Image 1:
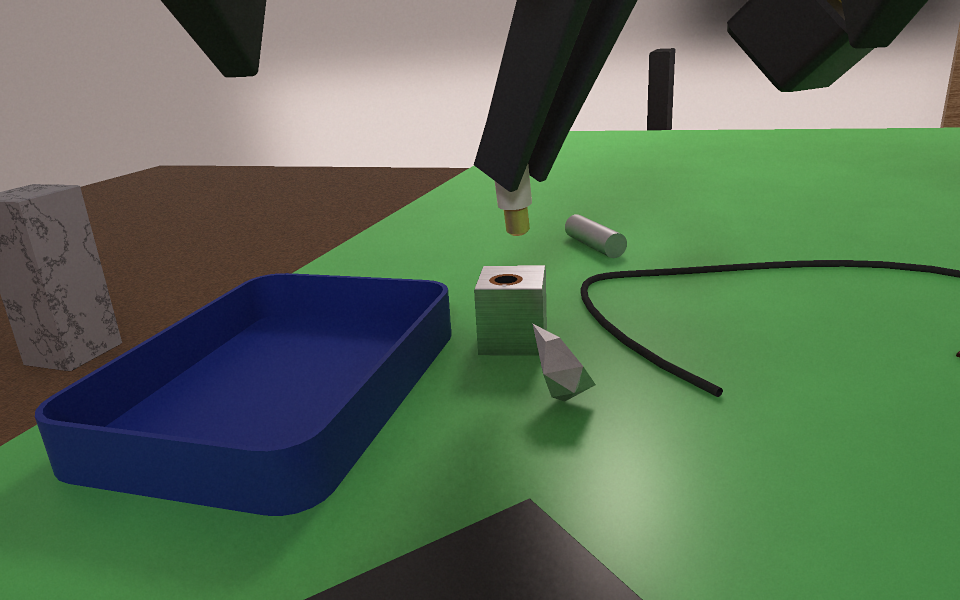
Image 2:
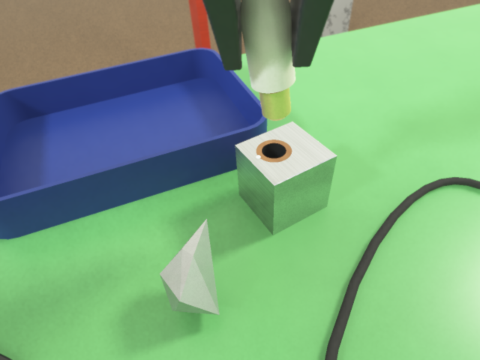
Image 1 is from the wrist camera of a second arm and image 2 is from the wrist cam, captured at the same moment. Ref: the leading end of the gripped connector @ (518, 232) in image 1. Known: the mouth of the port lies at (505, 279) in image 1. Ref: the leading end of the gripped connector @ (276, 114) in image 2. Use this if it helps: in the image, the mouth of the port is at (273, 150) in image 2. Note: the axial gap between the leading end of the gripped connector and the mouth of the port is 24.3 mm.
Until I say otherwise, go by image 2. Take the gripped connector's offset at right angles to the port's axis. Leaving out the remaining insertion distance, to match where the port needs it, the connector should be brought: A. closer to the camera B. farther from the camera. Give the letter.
B

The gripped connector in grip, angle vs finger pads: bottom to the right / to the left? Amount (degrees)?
7° right
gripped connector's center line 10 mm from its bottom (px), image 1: (515, 212)
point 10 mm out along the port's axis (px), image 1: (505, 259)
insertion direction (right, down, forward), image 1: [0.05, 0.93, 0.37]
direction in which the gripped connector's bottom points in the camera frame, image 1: [0.13, 0.88, 0.45]
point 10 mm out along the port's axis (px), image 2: (274, 132)
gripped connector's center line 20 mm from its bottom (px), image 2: (271, 65)
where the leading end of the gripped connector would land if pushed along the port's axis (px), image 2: (275, 162)
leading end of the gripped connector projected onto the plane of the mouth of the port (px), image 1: (520, 282)
